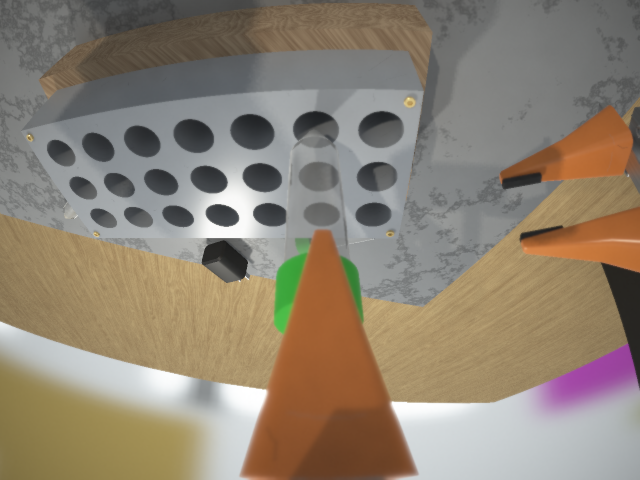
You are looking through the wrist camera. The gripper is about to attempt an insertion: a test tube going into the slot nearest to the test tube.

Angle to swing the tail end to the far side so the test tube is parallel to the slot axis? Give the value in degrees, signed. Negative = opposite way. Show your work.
If it were straight, the test tube would be seen about 37° from end-on
It's seen about 31° from end-on
Its tail end leans 37 - 31 = 6° to the near side, so its tip points to the far side
=> +6

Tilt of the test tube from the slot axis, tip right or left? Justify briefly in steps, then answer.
Tip at (313, 134)
50 mm back along its center line: (315, 212)
If it were straight, that would be at (306, 221)
The difference has a component of 8.3 px right
At about 2.95 px/mm, that's 8.3 / 2.95 = 2.8 mm
Its tail end leans asin(2.8 / 50) = 3° that way, so its tip points left
=> left

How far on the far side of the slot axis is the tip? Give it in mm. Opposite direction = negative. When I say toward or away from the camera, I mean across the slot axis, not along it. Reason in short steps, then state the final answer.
Tip at (313, 134), slot at (315, 130)
Gap along the axis ≈ 3.6 mm
Pushed straight in, it lands at (314, 129)
Its miss has a component of 0.5 px to the near side
Scale that way ≈ 1.79 px/mm
Offset = 0.5 / 1.79 = 0.3 mm
=> -0.3

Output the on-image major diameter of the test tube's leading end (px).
11

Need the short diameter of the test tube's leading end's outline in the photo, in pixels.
9

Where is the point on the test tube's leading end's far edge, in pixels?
(313, 139)

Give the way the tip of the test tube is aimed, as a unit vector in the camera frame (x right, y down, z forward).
[-0.03, -0.74, 0.67]
